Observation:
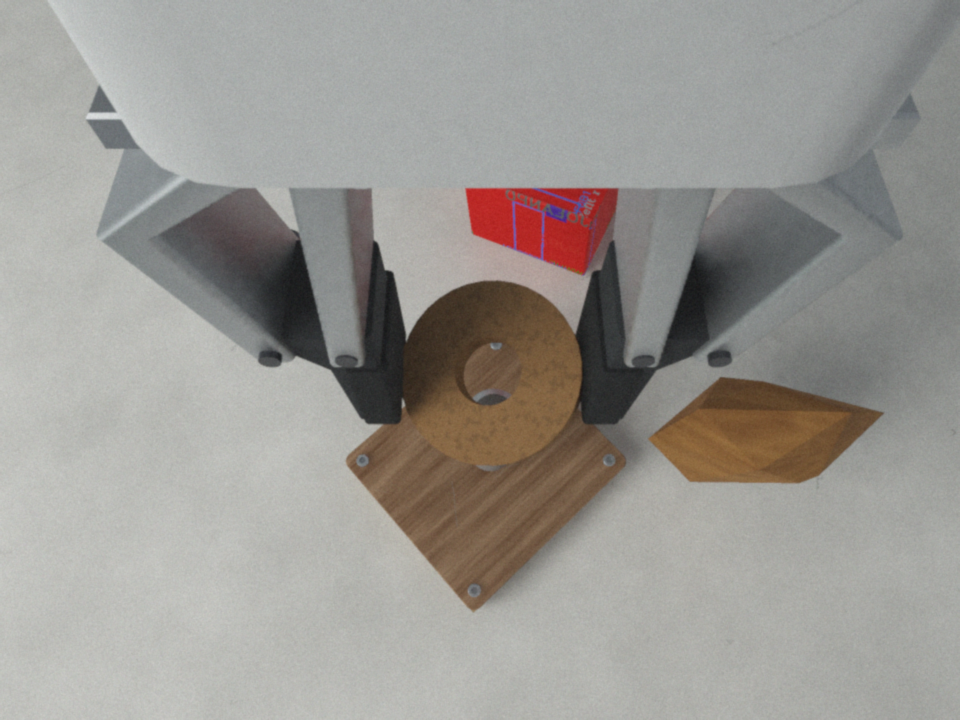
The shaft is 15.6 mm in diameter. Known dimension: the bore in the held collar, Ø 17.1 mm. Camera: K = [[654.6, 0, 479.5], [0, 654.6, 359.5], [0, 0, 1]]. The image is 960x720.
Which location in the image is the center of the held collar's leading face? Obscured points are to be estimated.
[495, 375]

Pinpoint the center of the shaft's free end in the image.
[493, 414]

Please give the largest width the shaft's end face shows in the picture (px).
42 px

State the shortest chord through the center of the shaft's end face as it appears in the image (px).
41 px

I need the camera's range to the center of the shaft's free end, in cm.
18.2 cm

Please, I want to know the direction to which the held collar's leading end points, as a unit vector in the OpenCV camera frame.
[0.24, 0.13, 0.96]

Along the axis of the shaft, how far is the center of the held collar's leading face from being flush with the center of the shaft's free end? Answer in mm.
Can't tell exactly when looking along the axis: roughly 6 to 25 mm. A side view would help.

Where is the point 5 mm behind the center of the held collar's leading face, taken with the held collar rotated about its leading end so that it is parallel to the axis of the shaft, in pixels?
[495, 369]

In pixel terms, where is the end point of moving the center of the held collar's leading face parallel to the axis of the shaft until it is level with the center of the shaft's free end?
[494, 388]

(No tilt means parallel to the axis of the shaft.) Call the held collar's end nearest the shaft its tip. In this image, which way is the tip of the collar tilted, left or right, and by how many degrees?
Right, 14 degrees

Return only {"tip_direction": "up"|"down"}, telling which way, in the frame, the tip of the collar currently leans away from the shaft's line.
{"tip_direction": "up"}

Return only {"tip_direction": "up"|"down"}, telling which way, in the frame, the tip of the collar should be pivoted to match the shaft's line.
{"tip_direction": "down"}

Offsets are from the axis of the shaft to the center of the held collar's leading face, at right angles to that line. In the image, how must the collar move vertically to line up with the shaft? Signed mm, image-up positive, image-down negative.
-7 mm
